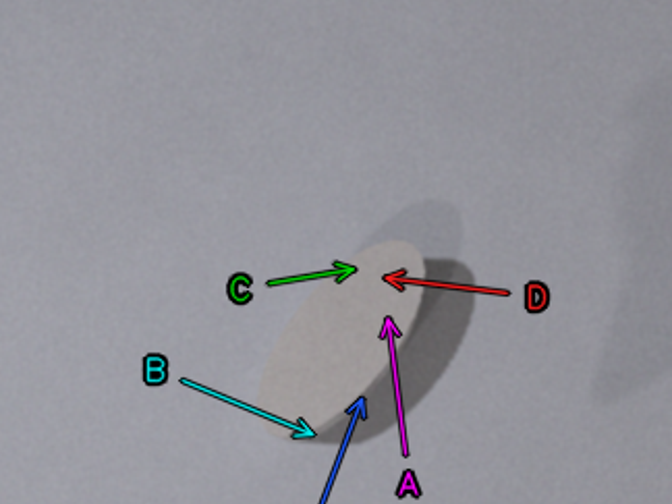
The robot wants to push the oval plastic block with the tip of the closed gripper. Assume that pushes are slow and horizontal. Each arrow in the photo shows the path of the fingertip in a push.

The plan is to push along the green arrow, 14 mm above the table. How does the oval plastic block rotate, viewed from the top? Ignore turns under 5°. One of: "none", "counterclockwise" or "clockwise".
clockwise
